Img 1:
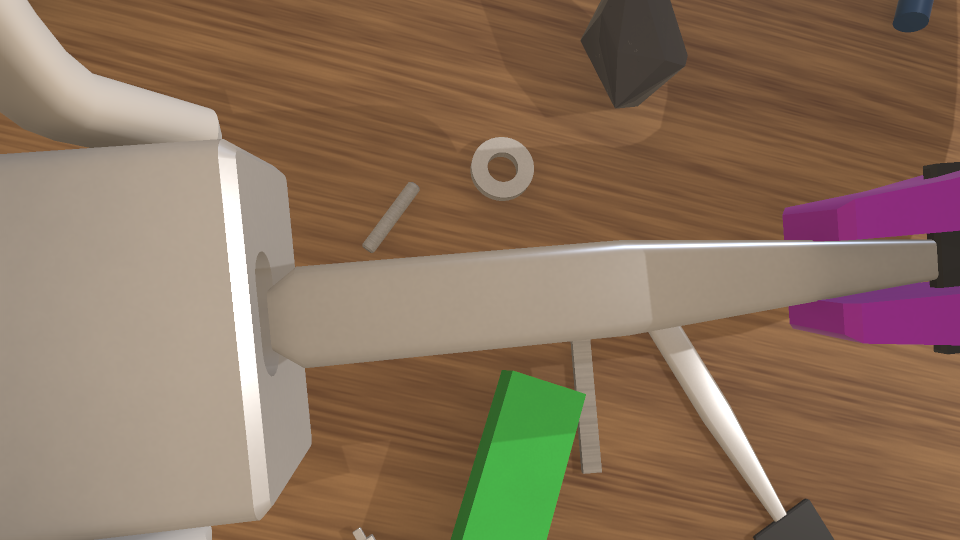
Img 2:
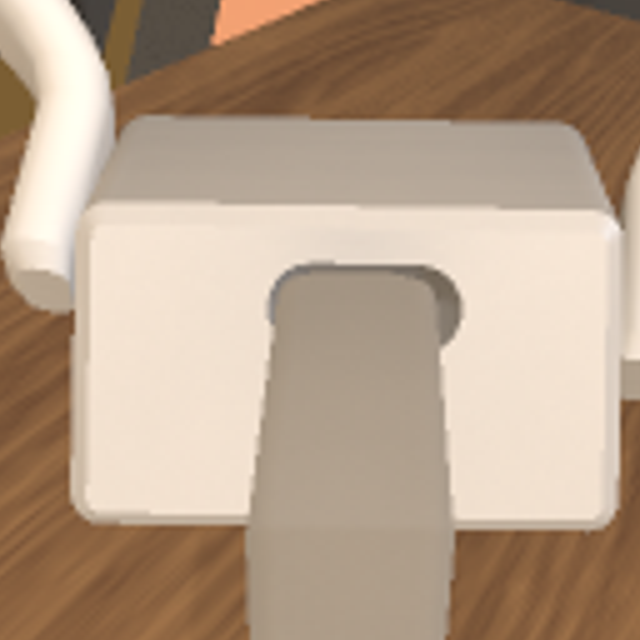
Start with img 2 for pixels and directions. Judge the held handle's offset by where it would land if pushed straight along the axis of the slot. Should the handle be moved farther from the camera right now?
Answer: Yes
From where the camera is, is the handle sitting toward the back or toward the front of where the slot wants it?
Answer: front
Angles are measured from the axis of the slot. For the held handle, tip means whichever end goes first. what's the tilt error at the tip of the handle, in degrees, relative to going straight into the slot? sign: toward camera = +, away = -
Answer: +2°
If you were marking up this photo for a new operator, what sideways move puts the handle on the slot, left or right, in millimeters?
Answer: Right, 0.7 mm
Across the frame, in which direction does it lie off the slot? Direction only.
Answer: left
